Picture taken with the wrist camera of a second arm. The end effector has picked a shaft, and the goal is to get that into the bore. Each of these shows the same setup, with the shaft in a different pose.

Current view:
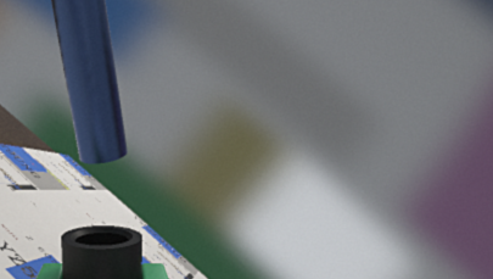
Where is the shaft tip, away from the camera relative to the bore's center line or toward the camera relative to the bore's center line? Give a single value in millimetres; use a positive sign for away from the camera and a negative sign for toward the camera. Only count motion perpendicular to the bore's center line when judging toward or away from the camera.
-5.7
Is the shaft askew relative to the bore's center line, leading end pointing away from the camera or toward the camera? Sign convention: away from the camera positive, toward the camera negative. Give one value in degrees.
13
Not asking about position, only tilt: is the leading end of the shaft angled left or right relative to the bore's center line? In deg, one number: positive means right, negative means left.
8
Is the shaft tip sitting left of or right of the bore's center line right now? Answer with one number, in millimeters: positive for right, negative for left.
1.0

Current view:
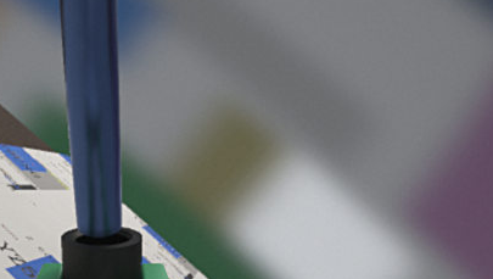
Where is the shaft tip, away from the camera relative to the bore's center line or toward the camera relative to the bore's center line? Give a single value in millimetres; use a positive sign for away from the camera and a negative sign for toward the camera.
-3.2
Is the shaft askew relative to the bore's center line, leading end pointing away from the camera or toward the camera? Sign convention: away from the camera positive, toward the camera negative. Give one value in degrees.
19
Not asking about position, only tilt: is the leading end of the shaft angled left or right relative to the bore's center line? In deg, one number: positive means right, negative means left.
2
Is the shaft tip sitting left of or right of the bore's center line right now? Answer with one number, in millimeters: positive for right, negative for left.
-0.7

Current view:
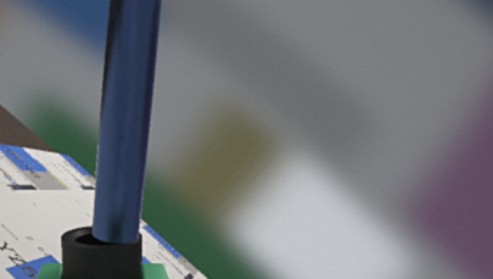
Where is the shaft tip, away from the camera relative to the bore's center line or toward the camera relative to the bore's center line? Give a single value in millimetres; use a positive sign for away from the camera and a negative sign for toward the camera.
-8.9
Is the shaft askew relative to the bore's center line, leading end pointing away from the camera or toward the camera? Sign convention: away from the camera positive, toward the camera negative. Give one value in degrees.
5
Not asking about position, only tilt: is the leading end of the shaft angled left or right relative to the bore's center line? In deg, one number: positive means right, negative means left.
-5
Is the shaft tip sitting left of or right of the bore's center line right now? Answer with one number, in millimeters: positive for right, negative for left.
4.8

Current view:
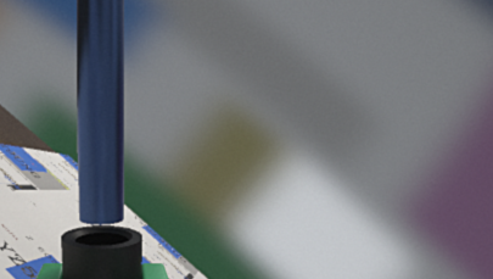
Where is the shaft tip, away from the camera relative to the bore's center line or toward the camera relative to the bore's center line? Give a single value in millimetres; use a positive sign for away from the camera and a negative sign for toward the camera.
0.0
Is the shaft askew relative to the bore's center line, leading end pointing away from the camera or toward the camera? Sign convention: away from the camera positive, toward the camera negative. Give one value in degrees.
0
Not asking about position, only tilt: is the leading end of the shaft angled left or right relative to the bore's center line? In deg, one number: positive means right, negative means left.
0
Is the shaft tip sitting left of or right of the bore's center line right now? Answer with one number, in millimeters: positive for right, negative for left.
0.0

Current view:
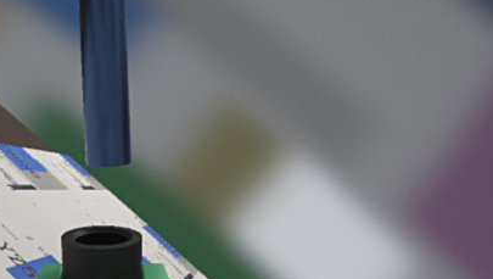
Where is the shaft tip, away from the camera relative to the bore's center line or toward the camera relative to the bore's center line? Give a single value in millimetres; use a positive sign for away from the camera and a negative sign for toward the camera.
3.6
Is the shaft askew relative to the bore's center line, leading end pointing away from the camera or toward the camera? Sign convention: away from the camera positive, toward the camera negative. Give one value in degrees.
1
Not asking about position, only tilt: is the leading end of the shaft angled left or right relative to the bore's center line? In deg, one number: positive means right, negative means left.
2
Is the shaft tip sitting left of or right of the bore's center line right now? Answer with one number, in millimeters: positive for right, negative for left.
2.8

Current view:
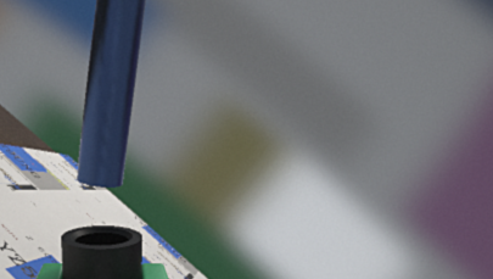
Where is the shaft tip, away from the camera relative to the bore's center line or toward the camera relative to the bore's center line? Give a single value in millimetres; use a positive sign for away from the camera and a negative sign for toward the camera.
-0.9
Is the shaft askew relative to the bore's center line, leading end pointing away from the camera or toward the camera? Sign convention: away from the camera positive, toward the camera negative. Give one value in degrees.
4
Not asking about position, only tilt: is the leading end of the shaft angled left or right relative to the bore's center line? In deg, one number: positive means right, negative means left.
-7
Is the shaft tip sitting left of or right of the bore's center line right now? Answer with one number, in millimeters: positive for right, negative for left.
-0.5

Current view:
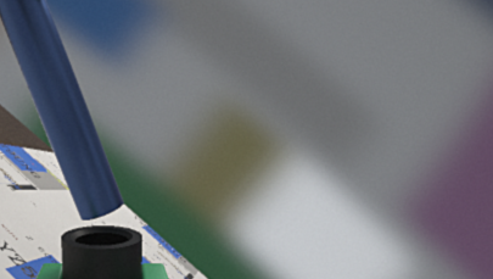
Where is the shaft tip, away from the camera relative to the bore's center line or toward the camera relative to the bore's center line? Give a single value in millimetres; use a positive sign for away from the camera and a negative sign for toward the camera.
-3.4
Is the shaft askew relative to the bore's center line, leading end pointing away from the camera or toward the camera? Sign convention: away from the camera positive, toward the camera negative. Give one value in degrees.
1
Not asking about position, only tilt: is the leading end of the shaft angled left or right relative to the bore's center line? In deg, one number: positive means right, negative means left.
20
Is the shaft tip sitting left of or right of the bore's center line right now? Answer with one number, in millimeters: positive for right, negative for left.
0.3
